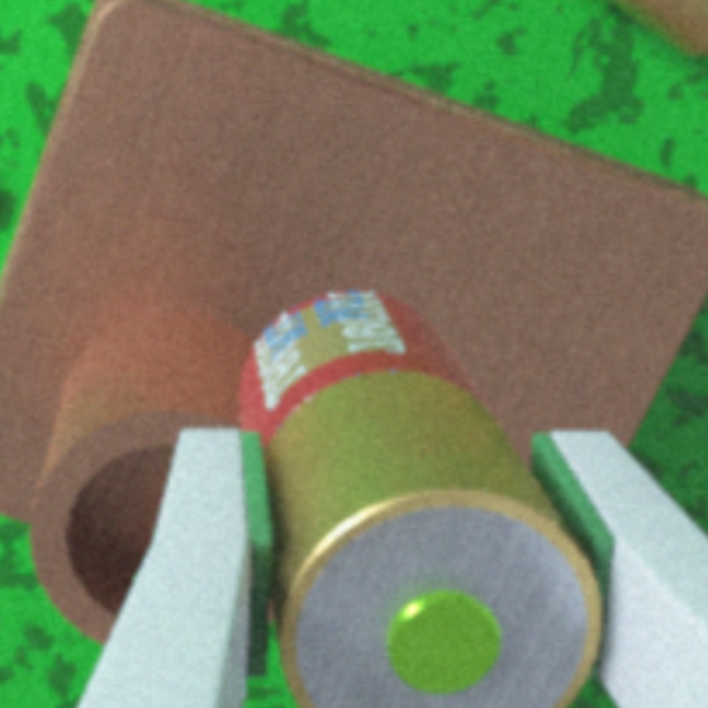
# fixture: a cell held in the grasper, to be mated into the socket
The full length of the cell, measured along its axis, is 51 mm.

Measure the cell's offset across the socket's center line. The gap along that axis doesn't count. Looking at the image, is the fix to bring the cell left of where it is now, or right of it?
The fix is to bring it left.
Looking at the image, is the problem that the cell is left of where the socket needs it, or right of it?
It's right of it.
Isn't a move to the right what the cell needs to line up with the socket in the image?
No
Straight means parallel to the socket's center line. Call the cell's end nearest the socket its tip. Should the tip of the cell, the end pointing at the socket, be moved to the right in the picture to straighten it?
Yes
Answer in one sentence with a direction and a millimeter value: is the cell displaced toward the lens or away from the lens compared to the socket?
It is displaced 20.6 mm toward the lens.
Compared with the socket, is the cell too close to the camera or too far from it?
Too close
